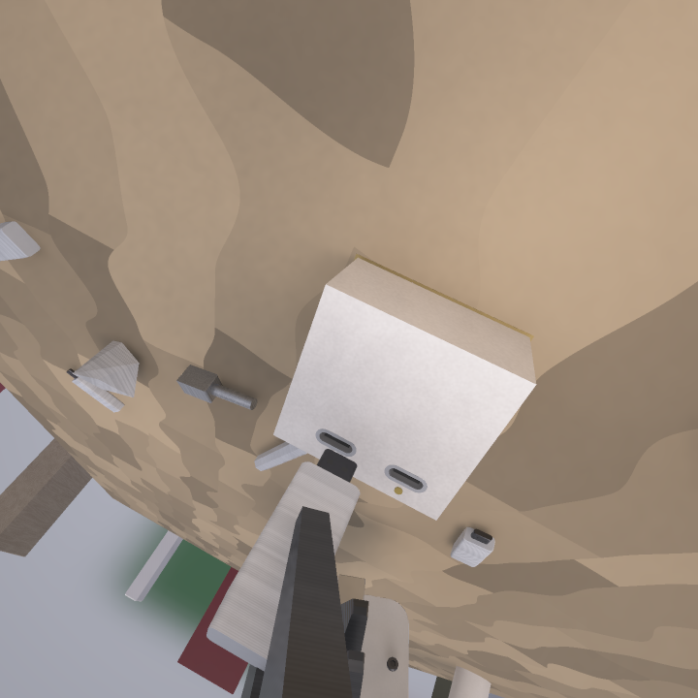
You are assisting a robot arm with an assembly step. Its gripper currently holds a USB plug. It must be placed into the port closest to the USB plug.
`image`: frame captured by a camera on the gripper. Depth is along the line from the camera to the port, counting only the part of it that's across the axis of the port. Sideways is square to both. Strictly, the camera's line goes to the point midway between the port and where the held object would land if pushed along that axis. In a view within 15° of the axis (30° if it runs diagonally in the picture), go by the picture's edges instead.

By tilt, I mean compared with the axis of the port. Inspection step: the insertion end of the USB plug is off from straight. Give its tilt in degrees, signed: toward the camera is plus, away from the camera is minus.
9°

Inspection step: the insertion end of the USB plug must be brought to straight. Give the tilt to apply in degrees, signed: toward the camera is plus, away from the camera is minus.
-9°

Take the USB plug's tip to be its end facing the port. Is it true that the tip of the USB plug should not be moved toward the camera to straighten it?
Yes

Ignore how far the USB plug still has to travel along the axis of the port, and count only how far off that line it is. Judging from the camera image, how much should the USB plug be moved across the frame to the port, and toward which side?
2.7 mm toward the left
